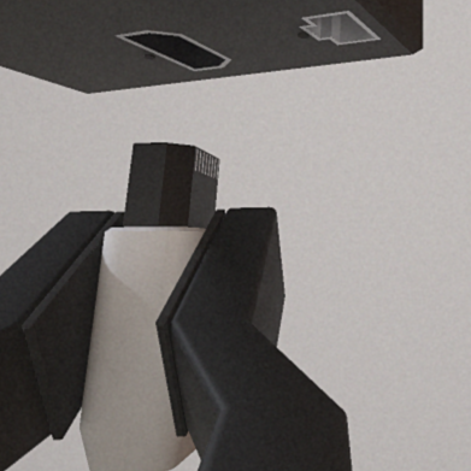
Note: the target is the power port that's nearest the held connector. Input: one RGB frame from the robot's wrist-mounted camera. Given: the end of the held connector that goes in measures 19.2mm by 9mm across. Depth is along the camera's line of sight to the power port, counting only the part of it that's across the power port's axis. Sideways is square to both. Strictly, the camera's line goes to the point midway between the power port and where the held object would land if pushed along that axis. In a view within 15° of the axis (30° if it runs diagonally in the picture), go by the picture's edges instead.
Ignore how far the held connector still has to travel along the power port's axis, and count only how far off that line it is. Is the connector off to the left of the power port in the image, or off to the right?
It's off to the right.

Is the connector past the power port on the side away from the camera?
No
